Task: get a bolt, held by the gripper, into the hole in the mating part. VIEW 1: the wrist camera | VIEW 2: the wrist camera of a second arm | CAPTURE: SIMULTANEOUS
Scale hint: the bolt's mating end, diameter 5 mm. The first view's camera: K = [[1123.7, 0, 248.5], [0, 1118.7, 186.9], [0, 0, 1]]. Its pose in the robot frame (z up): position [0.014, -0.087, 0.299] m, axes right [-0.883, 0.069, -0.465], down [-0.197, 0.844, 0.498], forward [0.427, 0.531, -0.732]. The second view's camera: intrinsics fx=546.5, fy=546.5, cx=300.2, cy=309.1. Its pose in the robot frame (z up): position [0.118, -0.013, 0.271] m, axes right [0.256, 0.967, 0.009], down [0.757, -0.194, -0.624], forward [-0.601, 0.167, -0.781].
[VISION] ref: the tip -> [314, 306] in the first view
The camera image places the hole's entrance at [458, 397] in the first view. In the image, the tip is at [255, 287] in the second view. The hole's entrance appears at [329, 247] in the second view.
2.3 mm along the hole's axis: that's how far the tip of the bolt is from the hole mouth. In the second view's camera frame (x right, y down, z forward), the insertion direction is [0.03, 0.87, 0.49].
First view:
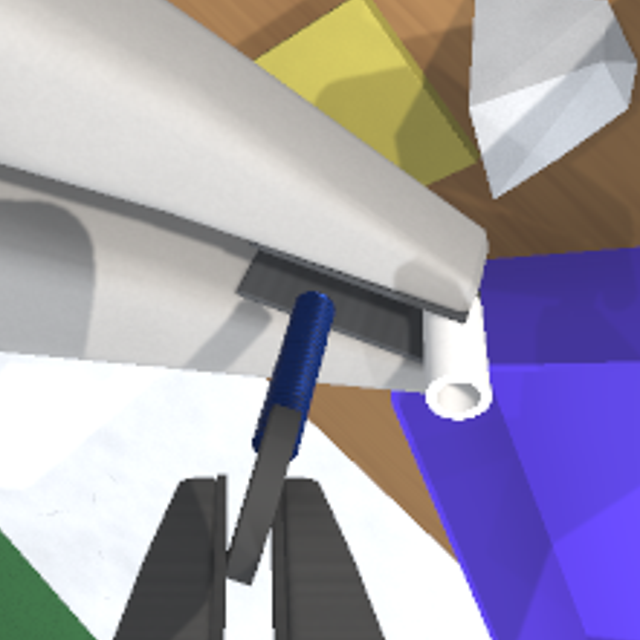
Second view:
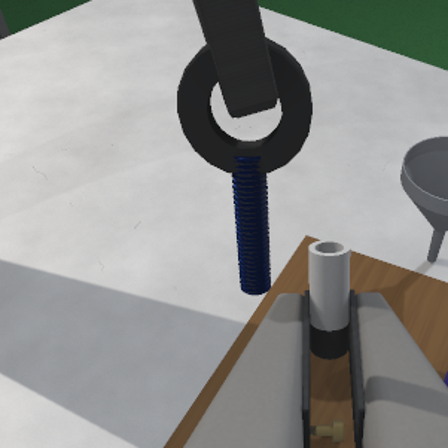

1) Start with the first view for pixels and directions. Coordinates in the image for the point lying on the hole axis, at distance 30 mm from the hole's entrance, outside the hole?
[474, 608]

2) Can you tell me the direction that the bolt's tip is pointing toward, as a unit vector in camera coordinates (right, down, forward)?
[0.23, -0.58, 0.78]

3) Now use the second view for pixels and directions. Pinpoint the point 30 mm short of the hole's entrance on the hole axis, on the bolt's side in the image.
[329, 81]

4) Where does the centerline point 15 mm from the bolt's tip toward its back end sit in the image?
[250, 200]

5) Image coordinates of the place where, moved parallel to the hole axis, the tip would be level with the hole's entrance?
[256, 299]

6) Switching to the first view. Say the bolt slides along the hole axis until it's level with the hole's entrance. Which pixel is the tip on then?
[315, 293]

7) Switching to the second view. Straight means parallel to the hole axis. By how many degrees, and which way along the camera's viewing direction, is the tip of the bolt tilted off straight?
8° away from the camera

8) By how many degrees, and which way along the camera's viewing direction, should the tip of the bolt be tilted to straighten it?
8° toward the camera

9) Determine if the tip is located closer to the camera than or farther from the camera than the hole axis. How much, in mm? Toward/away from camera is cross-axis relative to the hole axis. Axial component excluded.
20.7 mm closer
